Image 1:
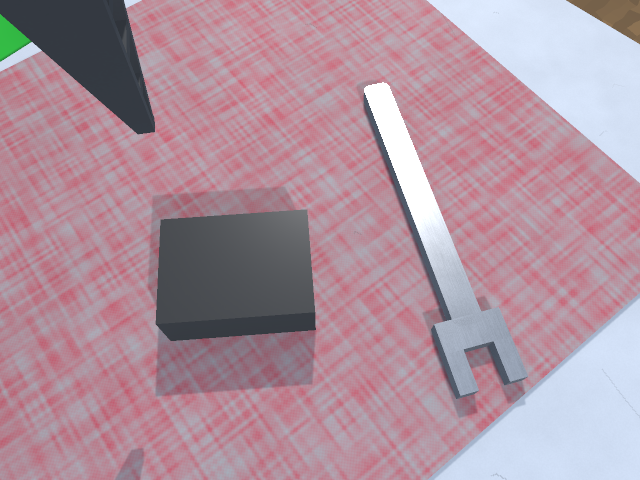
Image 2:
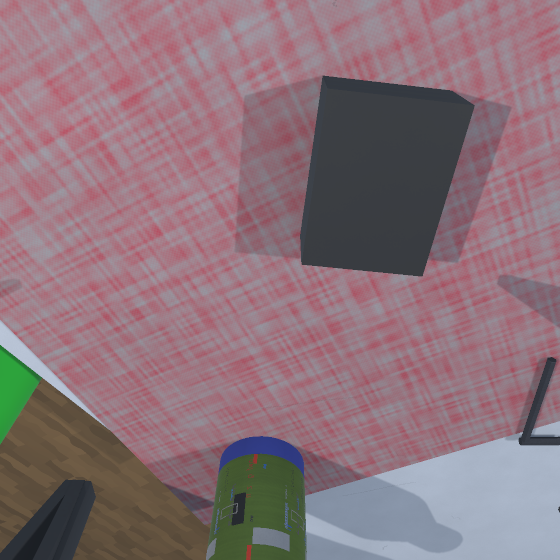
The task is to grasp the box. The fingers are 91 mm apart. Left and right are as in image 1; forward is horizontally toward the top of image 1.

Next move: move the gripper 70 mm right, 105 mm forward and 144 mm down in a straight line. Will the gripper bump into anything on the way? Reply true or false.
false
